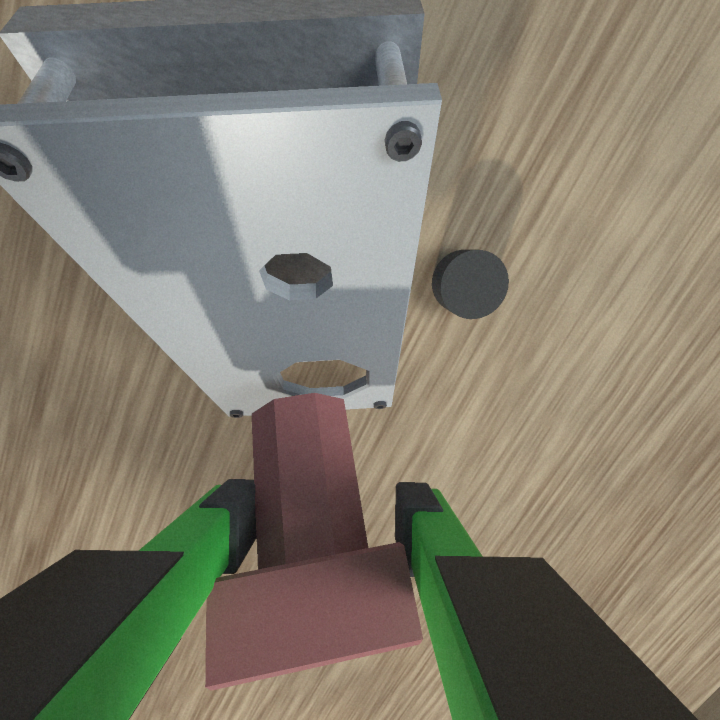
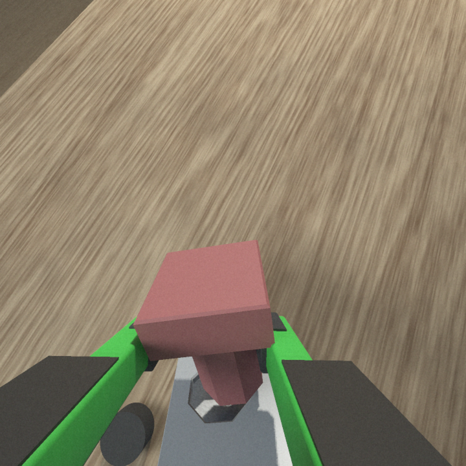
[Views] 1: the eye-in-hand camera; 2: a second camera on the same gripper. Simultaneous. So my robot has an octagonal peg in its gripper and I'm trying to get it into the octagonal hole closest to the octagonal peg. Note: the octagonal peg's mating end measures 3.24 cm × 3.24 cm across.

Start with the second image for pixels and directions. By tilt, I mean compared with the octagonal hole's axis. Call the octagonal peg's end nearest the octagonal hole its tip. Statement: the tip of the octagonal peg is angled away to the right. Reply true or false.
true
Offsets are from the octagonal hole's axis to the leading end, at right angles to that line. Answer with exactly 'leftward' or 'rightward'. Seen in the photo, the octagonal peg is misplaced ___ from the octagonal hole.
rightward
